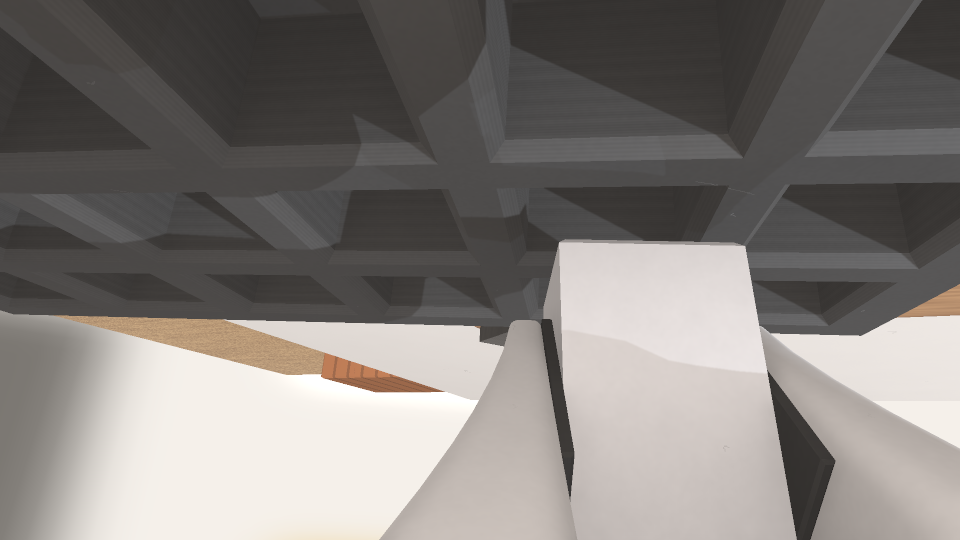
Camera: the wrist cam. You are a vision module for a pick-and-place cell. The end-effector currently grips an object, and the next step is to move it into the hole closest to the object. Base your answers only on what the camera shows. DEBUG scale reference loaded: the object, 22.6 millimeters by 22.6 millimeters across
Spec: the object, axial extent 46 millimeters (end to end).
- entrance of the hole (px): (603, 232)
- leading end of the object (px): (630, 274)
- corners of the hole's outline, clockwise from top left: (512, 195), (709, 192), (676, 263), (526, 261)
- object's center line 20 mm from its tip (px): (642, 419)
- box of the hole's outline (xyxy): [512, 192, 709, 263]
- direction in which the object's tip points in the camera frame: [0.03, -0.91, 0.41]
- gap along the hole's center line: 8.5 mm
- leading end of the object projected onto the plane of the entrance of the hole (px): (629, 219)
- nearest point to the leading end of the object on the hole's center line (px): (604, 285)
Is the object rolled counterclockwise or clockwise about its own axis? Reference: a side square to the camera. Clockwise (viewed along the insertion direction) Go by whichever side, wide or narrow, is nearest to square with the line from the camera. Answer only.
clockwise
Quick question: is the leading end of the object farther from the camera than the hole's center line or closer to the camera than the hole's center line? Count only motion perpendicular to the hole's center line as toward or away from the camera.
closer
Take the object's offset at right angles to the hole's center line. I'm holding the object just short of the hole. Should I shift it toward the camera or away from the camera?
I should shift it away from the camera.
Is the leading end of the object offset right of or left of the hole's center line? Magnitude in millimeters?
3.8 mm right
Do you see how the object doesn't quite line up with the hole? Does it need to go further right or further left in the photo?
It needs to go further left.
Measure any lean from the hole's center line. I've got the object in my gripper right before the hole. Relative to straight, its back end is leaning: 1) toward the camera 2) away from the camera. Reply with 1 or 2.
1
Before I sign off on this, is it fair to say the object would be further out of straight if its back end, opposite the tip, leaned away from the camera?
No
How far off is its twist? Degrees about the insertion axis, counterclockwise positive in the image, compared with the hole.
-7
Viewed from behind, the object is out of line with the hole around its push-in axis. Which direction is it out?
Clockwise
